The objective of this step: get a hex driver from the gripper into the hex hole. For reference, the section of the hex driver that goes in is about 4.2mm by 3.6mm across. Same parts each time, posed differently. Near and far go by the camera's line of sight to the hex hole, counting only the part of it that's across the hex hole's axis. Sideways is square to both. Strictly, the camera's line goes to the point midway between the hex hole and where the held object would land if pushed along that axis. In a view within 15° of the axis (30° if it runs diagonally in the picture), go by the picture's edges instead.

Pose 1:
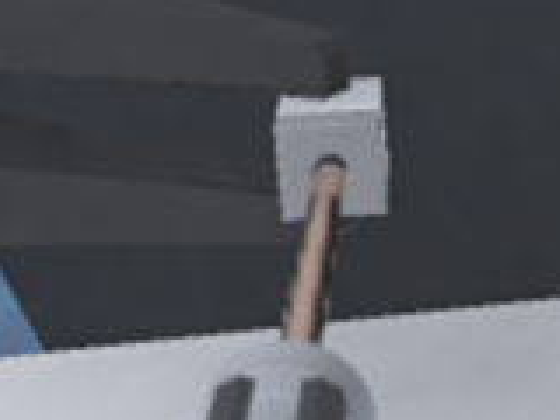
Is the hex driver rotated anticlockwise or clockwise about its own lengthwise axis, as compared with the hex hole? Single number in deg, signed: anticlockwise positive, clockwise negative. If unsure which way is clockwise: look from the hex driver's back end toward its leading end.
-12.3

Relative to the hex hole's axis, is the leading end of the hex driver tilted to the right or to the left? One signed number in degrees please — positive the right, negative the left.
1.5
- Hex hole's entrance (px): (331, 170)
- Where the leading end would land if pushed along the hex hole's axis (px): (331, 162)
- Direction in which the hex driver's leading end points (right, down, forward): [0.06, -0.32, 0.95]

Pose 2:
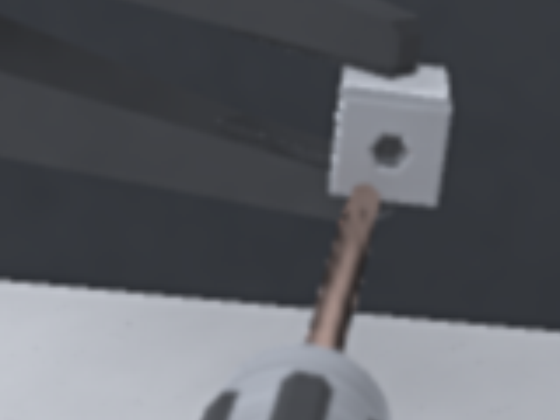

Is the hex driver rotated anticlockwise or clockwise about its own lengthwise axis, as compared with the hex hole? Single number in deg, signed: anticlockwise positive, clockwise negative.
19.6

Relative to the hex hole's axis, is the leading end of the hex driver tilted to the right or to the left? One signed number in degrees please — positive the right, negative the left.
4.6
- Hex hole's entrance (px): (390, 152)
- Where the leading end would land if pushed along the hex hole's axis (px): (364, 195)
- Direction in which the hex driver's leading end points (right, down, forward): [0.11, -0.29, 0.95]

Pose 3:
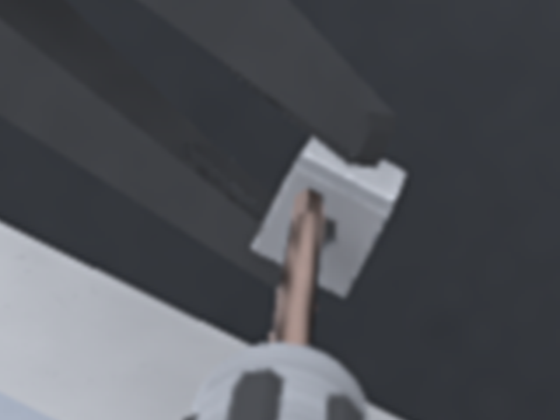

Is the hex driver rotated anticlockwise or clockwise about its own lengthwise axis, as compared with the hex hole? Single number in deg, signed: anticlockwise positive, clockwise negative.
-1.0

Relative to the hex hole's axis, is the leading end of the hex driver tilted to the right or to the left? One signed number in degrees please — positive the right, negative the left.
-7.3
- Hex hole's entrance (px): (319, 232)
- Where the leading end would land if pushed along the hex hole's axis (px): (312, 197)
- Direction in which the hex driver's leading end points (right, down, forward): [0.03, -0.28, 0.96]

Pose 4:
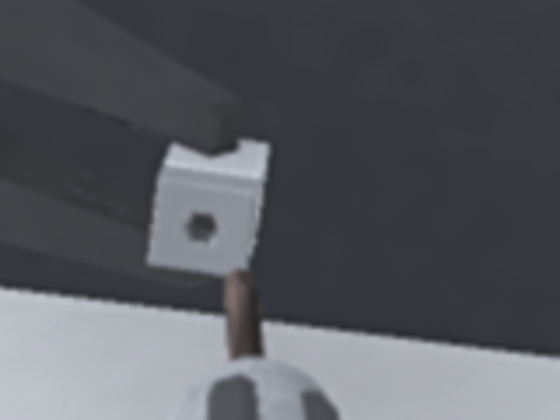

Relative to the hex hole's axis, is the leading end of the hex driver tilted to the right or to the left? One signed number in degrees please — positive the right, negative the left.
-3.7
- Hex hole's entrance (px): (202, 229)
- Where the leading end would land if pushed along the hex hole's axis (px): (250, 236)
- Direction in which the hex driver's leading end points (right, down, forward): [-0.08, -0.14, 0.99]

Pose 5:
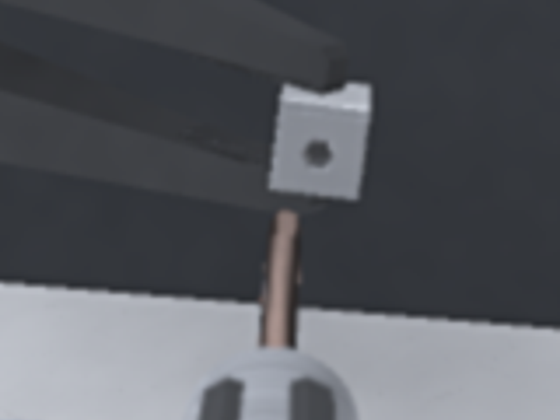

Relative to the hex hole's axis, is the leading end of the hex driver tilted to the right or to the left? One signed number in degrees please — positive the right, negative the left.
-1.3
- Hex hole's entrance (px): (319, 155)
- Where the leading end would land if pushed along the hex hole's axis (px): (298, 137)
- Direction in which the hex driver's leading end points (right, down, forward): [-0.01, -0.24, 0.97]

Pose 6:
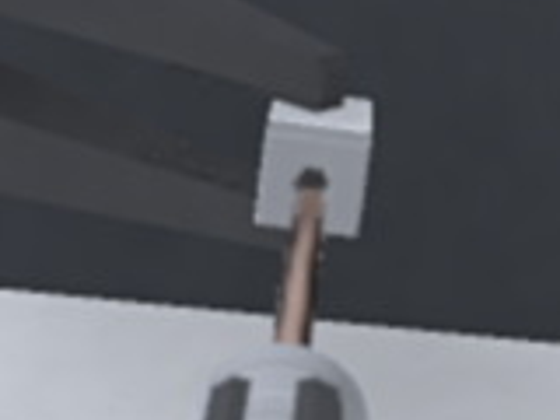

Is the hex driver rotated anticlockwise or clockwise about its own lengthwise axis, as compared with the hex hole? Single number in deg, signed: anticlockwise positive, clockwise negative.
0.0

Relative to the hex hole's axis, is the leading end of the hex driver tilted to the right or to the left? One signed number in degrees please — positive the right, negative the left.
0.0
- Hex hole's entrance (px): (312, 185)
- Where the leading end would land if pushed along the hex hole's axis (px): (312, 185)
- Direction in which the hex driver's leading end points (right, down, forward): [0.03, -0.28, 0.96]

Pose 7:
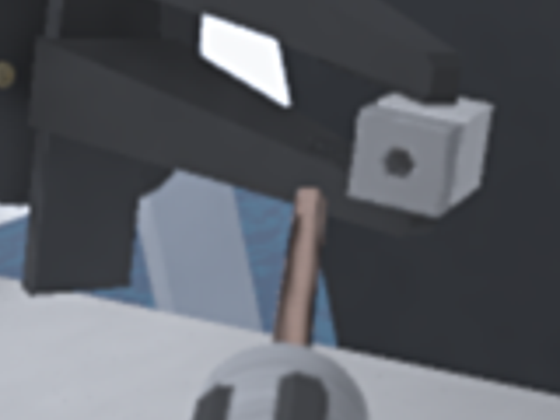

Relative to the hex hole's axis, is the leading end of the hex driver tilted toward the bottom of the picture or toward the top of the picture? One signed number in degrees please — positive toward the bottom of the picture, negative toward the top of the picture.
-14.9
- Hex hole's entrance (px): (398, 164)
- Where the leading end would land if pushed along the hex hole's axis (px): (380, 160)
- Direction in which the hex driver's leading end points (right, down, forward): [0.03, -0.28, 0.96]

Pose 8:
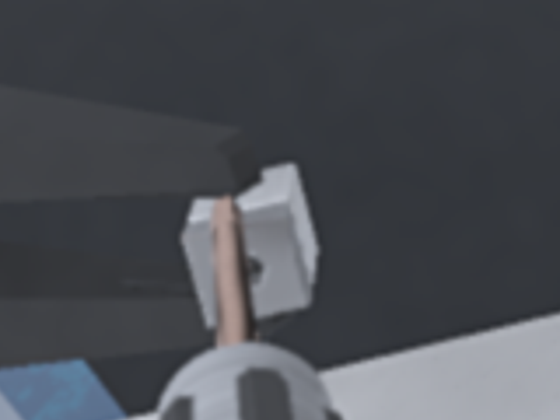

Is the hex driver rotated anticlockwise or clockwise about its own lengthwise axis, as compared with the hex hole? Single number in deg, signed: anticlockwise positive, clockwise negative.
0.0

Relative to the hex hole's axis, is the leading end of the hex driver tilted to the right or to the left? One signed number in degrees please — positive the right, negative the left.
-6.6
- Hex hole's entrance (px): (246, 273)
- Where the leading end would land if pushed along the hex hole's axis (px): (226, 209)
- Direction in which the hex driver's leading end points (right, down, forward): [-0.09, -0.26, 0.96]
